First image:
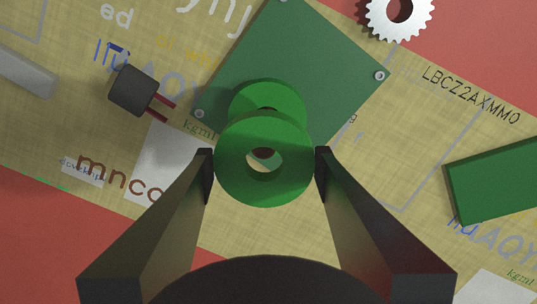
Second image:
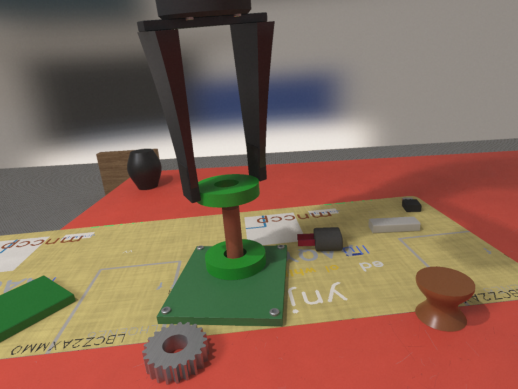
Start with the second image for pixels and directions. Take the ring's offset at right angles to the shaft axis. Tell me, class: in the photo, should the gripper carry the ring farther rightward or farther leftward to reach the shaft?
It should carry it farther rightward.

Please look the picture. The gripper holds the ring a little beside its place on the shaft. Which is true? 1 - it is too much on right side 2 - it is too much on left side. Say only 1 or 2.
2

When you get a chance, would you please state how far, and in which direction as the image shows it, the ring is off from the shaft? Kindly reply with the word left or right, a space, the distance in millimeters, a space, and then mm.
left 1.2 mm
